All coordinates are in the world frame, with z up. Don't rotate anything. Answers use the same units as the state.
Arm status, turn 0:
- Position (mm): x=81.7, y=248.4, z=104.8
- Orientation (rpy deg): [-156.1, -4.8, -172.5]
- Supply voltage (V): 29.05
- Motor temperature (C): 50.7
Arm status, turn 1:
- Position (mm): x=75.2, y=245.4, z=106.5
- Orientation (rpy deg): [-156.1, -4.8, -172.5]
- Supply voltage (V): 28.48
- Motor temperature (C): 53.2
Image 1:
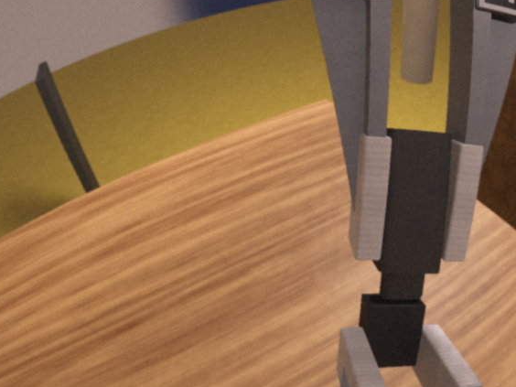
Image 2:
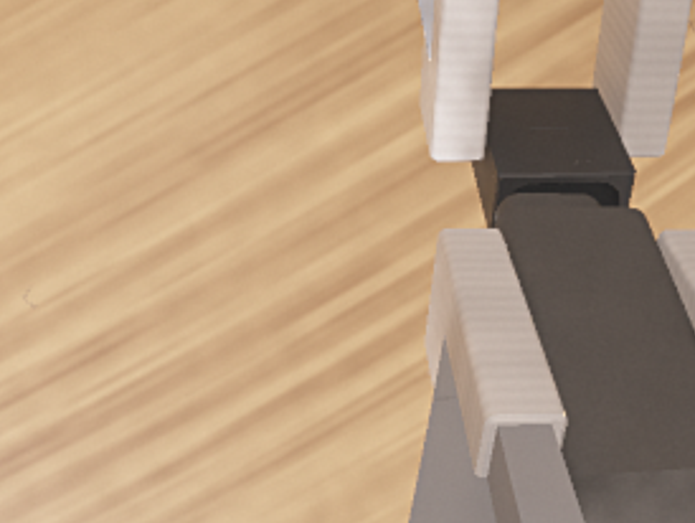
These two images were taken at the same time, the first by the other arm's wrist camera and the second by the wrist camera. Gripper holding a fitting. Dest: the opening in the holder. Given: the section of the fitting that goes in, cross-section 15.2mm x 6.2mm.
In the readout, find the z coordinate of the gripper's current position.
106.5
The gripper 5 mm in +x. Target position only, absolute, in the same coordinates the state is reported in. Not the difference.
x=80.2, y=245.4, z=106.5
